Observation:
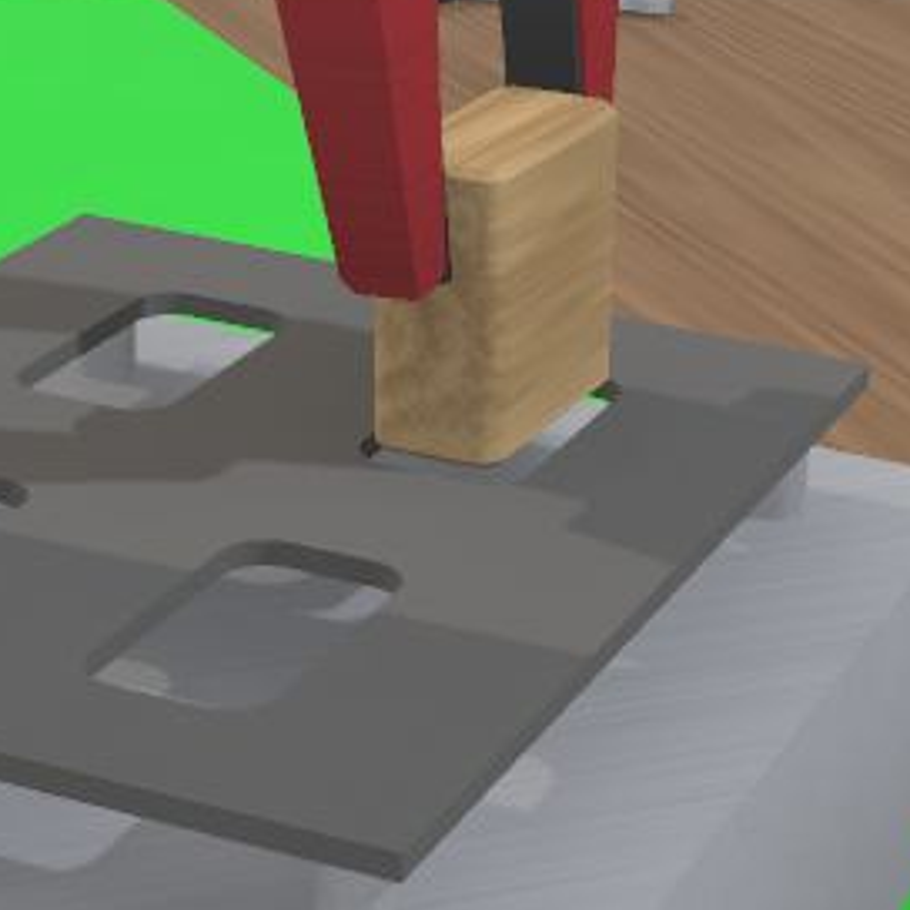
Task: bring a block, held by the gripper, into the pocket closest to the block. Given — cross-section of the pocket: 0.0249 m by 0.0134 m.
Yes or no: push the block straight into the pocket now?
No. Roll the block 2.4 deg anticlockwise, as seen from its rear end. Then slide it straight in.
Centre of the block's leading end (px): (493, 413)
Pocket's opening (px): (493, 417)
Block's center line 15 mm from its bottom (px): (498, 227)
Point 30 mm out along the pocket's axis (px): (513, 39)
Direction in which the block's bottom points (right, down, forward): [-0.04, 0.95, 0.30]
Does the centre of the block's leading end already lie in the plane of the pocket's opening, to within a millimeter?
Yes
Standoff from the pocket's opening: 0.03 cm
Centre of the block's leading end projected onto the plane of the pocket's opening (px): (493, 417)
